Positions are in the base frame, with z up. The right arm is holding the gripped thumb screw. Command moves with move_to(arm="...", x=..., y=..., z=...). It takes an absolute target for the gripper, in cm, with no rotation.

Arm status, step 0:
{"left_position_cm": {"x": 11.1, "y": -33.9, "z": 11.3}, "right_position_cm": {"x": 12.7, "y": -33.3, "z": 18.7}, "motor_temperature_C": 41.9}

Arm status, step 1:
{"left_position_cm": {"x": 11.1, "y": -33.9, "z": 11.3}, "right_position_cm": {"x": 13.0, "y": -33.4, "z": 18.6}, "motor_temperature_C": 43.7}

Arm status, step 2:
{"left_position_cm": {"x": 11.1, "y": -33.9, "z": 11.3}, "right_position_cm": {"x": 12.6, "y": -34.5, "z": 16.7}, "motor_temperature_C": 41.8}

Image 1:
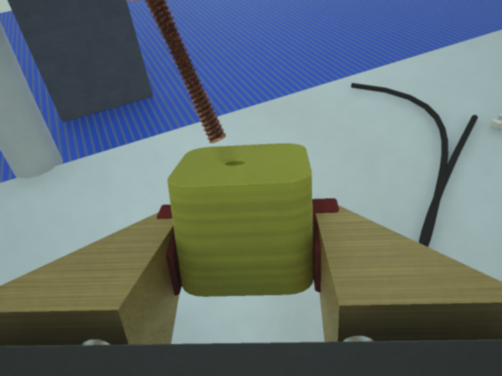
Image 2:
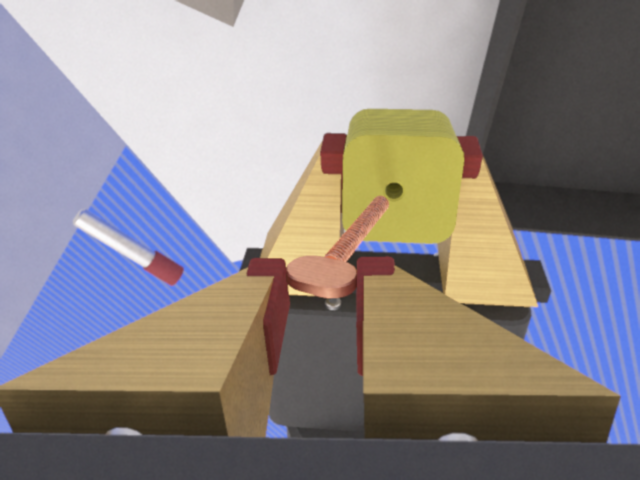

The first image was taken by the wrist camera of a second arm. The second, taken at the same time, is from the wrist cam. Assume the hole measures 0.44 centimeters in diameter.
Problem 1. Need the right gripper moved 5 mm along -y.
move_to(arm="right", x=12.6, y=-35.0, z=16.7)
